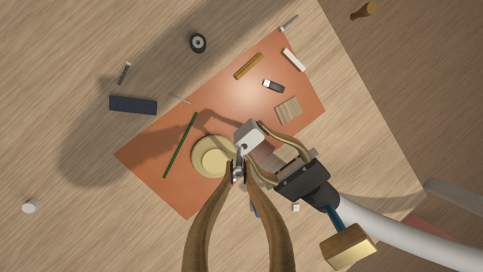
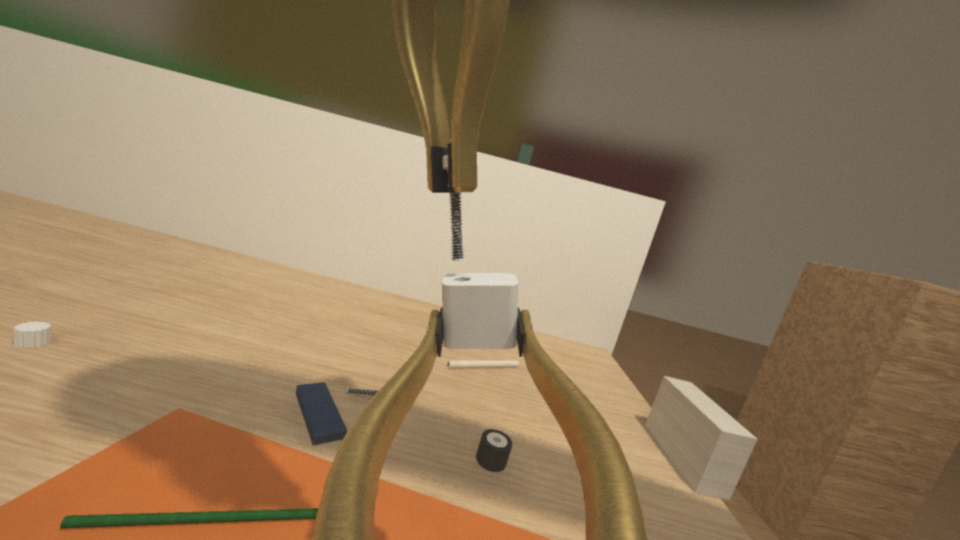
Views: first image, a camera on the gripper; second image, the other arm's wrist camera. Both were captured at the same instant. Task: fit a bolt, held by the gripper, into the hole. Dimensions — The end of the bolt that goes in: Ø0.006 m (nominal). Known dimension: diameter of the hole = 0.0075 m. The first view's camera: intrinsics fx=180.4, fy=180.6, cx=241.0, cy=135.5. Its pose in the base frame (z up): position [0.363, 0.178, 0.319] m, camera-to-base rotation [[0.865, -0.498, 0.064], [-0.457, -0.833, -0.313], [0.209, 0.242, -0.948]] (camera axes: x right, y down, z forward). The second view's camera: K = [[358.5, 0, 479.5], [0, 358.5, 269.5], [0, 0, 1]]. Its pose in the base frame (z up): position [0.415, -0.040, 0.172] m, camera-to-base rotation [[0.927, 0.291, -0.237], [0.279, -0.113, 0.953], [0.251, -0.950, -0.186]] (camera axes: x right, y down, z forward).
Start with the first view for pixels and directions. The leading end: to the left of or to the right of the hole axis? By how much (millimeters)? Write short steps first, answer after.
Leading end at (240, 148), hole at (243, 146)
Gap along the axis ≈ 7.2 mm
Pushed straight in, it lands at (240, 145)
Its miss has a component of 3.6 px to the left
Scale that way ≈ 0.93 px/mm
Offset = 3.6 / 0.93 = 3.9 mm
Final answer: 3.9 mm left
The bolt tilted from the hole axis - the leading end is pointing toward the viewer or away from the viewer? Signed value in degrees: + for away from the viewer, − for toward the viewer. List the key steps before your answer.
If it were straight, the bolt would be seen about 32° from end-on
It's seen about 28° from end-on
Its back end leans 32 - 28 = 4° toward the viewer, so its leading end points away from the viewer
Final answer: +4
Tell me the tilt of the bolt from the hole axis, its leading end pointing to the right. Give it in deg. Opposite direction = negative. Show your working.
Leading end at (240, 148)
30 mm back along its center line: (239, 164)
If it were straight, that would be at (242, 166)
The difference has a component of 3.5 px to the left
At about 1.12 px/mm, that's 3.5 / 1.12 = 3.1 mm
Its back end leans asin(3.1 / 30) = 6° that way, so its leading end points to the right
Final answer: +6
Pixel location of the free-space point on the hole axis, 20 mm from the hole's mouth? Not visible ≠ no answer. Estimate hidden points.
(245, 157)
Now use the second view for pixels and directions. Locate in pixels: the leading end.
(458, 260)
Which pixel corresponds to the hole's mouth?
(461, 278)
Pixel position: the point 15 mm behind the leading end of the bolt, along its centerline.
(456, 225)
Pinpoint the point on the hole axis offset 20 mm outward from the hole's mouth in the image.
(461, 232)
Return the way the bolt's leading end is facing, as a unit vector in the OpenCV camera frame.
[0.04, 0.99, 0.13]
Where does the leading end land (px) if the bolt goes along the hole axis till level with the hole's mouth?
(458, 275)
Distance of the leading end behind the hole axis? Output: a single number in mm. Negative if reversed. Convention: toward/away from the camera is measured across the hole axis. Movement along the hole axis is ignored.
+4.3
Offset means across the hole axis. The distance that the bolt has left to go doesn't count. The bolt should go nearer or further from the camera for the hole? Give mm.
Nearer, 4.3 mm.
